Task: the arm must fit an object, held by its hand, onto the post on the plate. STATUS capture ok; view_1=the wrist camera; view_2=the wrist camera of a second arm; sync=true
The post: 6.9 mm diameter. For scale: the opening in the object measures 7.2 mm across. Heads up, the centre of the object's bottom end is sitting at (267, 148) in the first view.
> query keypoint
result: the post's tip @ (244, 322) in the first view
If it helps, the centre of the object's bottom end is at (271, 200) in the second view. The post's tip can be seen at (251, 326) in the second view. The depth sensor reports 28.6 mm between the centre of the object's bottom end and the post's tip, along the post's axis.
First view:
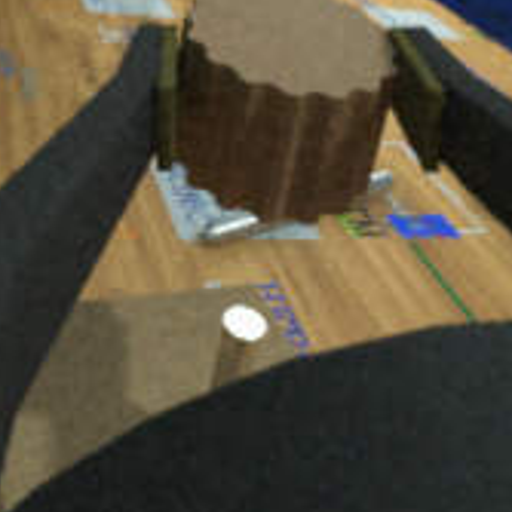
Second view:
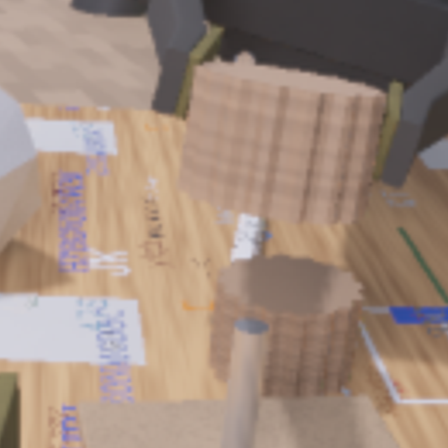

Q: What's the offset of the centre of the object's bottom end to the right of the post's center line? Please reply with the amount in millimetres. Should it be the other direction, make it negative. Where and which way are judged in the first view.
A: -2.6
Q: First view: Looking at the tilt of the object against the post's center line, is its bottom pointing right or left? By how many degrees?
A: 0 deg
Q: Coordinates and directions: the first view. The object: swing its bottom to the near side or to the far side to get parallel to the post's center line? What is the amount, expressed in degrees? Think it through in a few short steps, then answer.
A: If it were straight, the object would be seen about 63° from end-on
It's seen about 53° from end-on
Its upper end leans 63 - 53 = 10° to the near side, so its bottom points to the far side
Final answer: 10 deg to the near side
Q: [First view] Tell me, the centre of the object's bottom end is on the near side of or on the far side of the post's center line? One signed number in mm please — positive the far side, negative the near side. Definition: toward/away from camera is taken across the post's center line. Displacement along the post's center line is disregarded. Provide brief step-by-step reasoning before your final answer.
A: The first view: bottom at (267, 148), post at (244, 322)
The second view: bottom at (271, 200), post at (251, 326)
Let g be the gap along the axis, d the offset away from the first view's camera, and s the offset to the right in the first view
s ≈ -2.6 mm
In the first view it looks 25.9 mm out along the axis: 0.8 g + 0.6 d + 0.01 s = 25.9
In the second view it looks 23.2 mm out along the axis: 0.9 g - 0.42 d + 0.13 s = 23.2
Solving: g = 28.6 mm, d = 5.1 mm
Final answer: 5.1
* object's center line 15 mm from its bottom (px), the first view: (283, 72)
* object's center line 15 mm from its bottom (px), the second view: (284, 120)
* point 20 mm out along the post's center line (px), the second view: (262, 231)
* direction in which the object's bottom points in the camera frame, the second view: [-0.15, 0.98, 0.13]
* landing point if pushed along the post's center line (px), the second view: (255, 339)
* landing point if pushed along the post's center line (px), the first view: (234, 298)
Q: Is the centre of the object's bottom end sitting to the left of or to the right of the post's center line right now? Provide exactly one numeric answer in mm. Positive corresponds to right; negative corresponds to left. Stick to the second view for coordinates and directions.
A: 1.0
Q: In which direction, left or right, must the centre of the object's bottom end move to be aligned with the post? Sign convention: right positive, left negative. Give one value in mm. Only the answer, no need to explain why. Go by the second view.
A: -1.0
